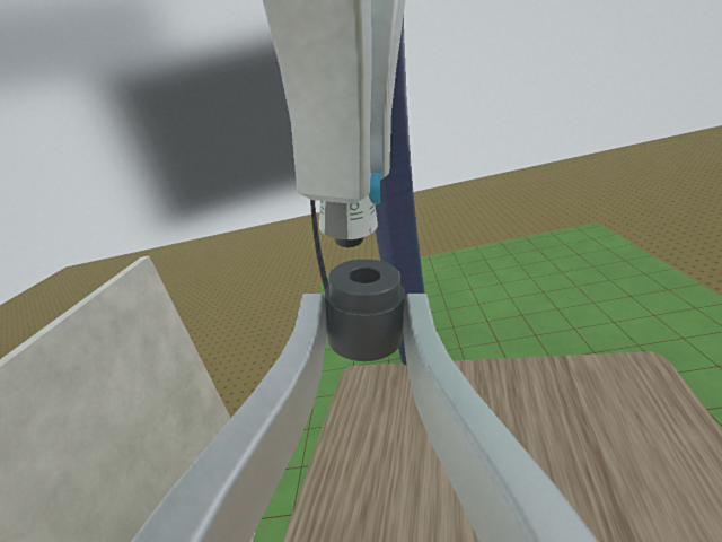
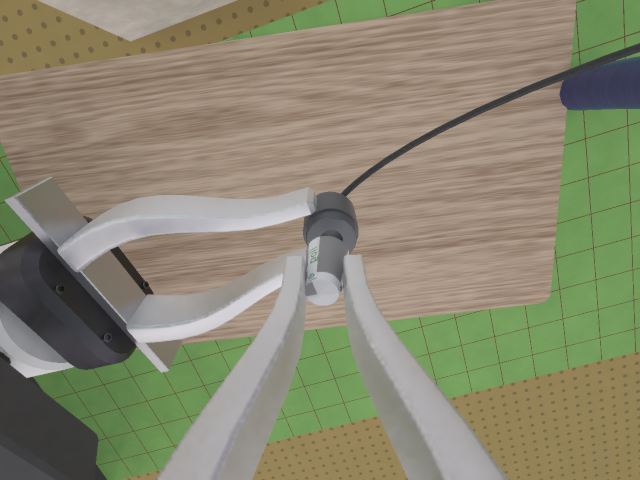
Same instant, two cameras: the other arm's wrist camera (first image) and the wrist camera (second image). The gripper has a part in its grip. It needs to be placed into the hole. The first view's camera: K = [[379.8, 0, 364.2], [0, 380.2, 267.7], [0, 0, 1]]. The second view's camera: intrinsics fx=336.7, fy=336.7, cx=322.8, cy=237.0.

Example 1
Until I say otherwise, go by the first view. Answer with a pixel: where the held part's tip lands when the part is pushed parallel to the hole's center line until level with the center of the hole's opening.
(349, 275)

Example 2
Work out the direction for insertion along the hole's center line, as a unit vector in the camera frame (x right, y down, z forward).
[0.00, 0.88, 0.48]

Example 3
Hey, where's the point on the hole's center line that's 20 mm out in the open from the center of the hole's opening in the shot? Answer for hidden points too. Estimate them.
(364, 213)

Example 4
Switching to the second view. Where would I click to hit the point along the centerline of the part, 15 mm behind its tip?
(325, 269)

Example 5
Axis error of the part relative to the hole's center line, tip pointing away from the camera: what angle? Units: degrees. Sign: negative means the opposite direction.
-1

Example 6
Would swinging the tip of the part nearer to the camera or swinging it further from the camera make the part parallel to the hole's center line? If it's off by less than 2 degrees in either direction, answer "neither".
neither

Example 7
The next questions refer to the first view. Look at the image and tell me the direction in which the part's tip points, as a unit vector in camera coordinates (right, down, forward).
[0.01, 0.82, 0.57]

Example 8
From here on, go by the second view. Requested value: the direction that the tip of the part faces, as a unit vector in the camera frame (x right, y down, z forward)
[0.09, -0.54, 0.84]

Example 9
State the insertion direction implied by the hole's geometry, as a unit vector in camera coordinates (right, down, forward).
[-0.01, -0.52, 0.85]

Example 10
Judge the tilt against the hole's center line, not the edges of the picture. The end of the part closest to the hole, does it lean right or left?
It leans right.

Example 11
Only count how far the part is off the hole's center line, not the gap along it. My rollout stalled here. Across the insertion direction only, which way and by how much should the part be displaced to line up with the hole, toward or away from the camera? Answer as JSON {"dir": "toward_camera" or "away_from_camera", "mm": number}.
{"dir": "away_from_camera", "mm": 4.4}

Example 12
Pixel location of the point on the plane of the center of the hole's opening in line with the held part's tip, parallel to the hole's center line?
(327, 231)

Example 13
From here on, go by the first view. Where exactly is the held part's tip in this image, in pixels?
(349, 240)

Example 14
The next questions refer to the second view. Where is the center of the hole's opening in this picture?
(331, 240)

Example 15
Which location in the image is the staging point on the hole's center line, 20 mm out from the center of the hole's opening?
(332, 267)

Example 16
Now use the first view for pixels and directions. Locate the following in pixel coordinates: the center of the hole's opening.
(364, 274)

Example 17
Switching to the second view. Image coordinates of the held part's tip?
(328, 246)

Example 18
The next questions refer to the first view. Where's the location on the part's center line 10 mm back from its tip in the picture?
(347, 209)

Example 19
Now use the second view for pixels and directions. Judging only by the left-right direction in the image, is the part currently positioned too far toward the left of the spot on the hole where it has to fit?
Yes

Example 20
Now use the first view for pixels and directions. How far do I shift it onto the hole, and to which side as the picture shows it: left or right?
4.6 mm to the right
